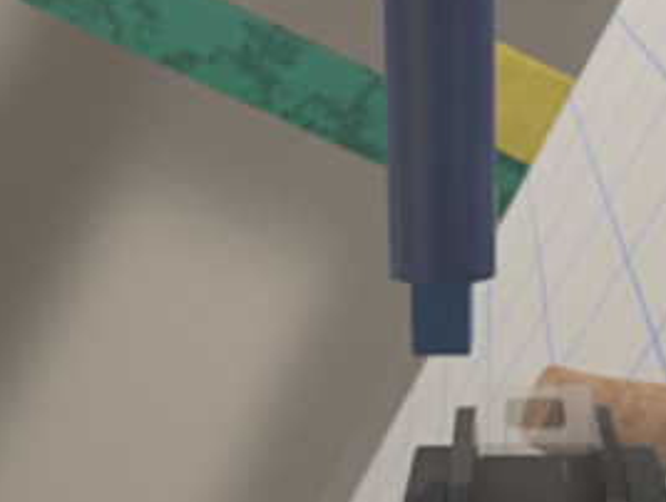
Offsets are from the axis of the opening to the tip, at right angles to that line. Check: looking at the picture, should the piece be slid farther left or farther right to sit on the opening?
Farther right
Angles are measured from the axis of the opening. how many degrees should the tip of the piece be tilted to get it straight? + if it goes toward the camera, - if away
-5.9°
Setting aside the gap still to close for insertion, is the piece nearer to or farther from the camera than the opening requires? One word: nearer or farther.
nearer
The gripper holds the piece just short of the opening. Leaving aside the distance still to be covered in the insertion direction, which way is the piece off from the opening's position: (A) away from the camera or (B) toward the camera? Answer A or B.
B
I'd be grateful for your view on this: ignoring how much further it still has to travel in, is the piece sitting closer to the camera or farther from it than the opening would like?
closer
